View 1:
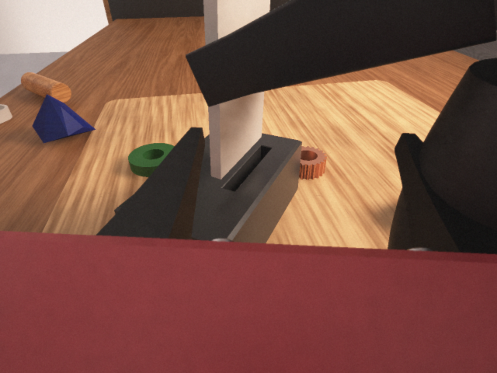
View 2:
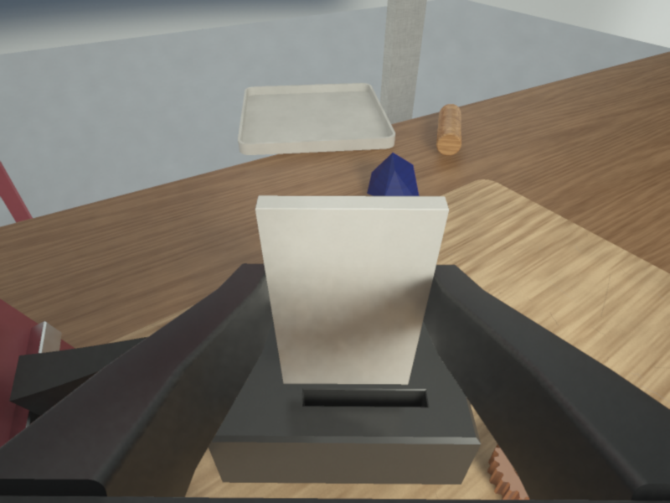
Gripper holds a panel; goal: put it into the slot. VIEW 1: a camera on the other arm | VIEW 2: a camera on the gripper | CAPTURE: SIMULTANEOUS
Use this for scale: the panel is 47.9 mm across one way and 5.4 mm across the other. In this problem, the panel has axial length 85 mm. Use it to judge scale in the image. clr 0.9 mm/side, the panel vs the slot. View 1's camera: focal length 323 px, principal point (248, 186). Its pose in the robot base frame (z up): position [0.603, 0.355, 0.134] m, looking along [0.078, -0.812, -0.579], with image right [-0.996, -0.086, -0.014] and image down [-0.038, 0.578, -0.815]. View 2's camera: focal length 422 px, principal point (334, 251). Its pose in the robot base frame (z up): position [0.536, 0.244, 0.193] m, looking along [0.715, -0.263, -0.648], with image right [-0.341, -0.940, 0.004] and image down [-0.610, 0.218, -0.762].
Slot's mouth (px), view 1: (249, 165)
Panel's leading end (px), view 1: (238, 154)
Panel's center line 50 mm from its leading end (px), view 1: (240, 56)
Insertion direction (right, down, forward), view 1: [0.01, 0.82, 0.58]
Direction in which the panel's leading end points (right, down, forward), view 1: [-0.03, 0.80, 0.60]
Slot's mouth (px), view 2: (364, 397)
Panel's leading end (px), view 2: (345, 377)
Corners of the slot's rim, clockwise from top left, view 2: (303, 389), (425, 390), (428, 406), (302, 405)
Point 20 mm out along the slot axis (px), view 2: (367, 368)
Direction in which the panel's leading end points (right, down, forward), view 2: [0.00, 0.73, 0.69]
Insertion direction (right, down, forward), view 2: [0.00, 0.76, 0.65]
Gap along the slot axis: 10.5 mm
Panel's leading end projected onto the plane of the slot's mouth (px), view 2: (345, 392)
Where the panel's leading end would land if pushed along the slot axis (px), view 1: (239, 171)

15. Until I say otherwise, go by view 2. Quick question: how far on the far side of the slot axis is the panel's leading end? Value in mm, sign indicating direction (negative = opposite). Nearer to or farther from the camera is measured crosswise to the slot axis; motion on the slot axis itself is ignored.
1.6

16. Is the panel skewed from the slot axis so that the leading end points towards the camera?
No

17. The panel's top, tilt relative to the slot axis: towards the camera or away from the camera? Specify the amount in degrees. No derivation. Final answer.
Towards, 3°

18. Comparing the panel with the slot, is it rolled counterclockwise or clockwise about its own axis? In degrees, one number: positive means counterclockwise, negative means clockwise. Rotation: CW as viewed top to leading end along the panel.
0
